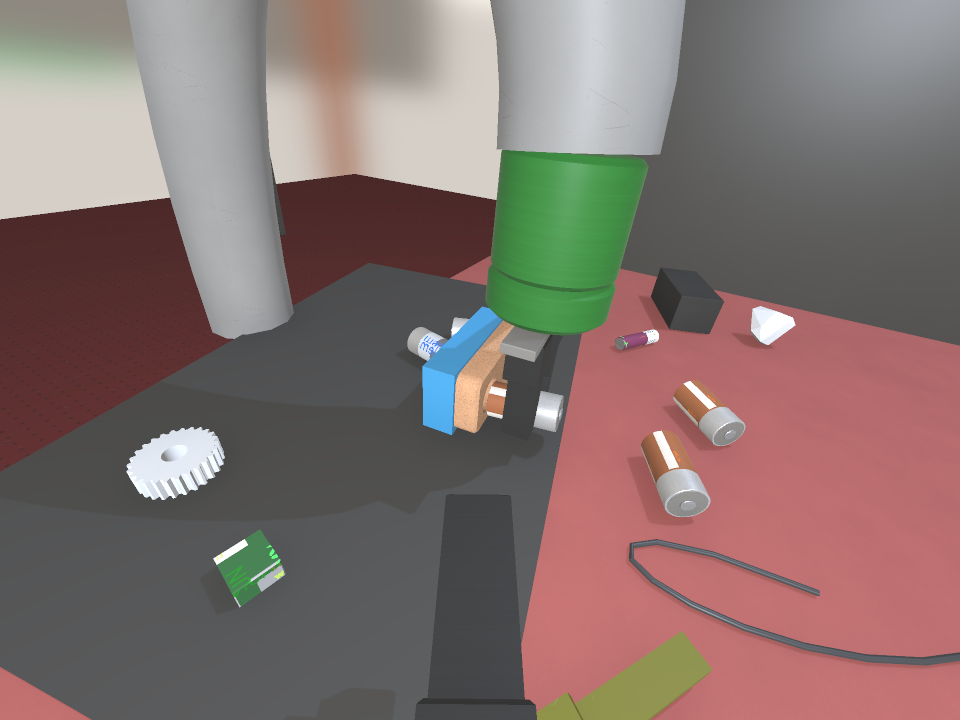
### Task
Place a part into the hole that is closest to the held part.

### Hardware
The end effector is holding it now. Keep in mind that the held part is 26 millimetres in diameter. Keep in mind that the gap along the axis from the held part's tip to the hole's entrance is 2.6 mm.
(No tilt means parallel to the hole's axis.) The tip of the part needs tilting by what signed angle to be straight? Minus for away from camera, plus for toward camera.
+2.7°

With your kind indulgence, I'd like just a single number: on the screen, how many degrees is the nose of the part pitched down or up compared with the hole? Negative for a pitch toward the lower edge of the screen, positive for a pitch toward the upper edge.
-4.2°

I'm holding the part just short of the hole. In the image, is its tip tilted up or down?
Down

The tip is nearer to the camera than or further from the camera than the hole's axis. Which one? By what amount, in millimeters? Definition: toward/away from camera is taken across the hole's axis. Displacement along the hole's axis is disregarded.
Can't tell exactly from this view: probably between 5.0 mm nearer and 9.0 mm further. A closer look or another angle would help.
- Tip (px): (492, 398)
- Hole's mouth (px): (489, 394)
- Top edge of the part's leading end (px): (496, 381)
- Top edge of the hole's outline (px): (495, 377)
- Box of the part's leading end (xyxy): [486, 381, 498, 415]
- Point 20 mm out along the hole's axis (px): (515, 403)
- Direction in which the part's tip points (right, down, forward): [-0.93, -0.19, 0.32]
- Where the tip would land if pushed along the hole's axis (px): (489, 397)
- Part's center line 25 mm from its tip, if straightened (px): (524, 408)
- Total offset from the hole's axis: 1.7 mm
